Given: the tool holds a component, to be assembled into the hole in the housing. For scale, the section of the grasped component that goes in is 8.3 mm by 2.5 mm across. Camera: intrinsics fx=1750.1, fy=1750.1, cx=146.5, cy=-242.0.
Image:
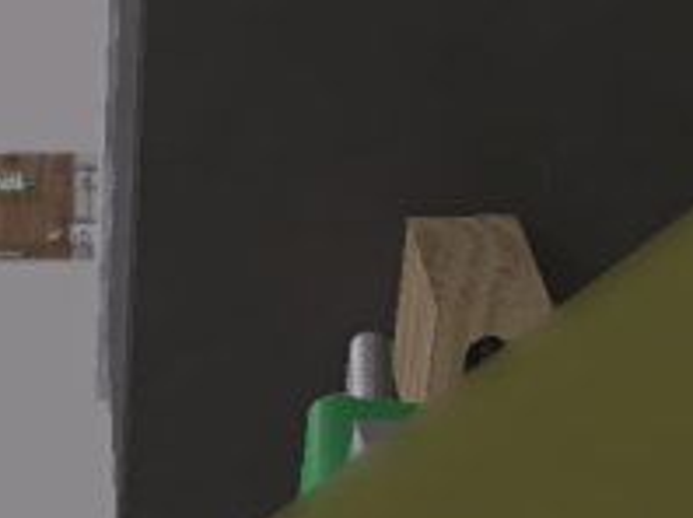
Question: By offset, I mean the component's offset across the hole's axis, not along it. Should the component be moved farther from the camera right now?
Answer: Yes
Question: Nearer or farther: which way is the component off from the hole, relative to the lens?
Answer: Nearer
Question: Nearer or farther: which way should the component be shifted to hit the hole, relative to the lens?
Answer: Farther
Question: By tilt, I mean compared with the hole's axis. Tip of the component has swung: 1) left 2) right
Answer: 2
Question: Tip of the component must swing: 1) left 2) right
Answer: 1
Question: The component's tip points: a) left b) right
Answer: b
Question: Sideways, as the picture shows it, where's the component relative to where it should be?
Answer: Too far left
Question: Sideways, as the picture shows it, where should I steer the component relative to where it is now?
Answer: Further right
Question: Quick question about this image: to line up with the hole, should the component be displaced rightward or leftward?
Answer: It should be displaced rightward.
